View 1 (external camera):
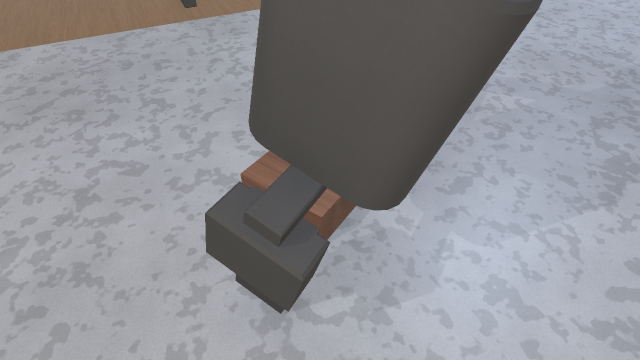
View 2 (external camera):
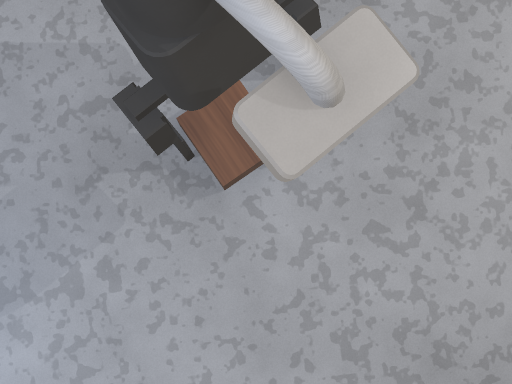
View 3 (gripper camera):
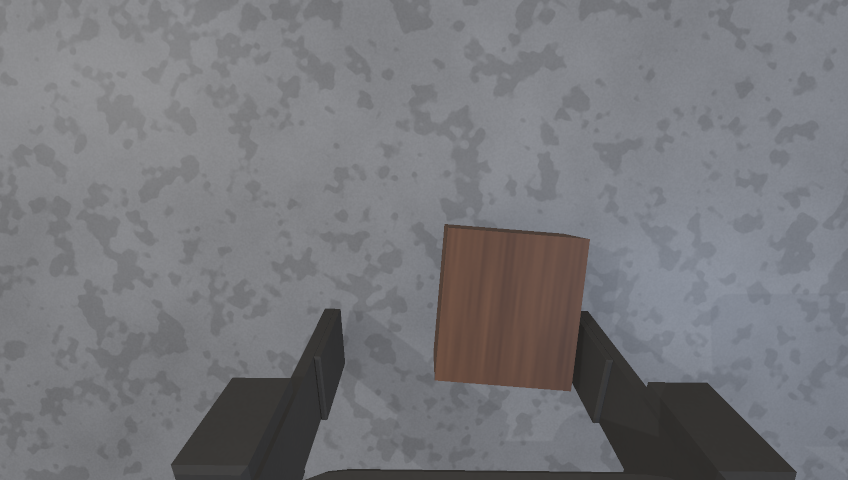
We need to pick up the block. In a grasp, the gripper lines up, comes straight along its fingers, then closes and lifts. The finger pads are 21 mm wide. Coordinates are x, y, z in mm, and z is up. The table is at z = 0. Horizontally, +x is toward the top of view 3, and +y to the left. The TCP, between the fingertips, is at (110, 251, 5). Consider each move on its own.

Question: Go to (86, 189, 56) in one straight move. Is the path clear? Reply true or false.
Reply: true

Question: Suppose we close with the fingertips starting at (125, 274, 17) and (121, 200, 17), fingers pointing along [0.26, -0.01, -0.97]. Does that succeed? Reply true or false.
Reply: true

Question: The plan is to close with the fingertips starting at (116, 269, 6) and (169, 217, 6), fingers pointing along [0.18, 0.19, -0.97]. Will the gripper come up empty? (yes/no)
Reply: yes

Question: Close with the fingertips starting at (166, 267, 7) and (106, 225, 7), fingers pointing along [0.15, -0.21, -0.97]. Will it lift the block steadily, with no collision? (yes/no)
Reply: no

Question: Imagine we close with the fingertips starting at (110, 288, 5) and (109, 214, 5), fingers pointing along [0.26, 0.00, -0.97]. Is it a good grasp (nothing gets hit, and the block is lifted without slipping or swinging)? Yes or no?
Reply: Yes

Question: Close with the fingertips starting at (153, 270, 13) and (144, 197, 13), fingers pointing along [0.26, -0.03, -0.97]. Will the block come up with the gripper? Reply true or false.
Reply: true
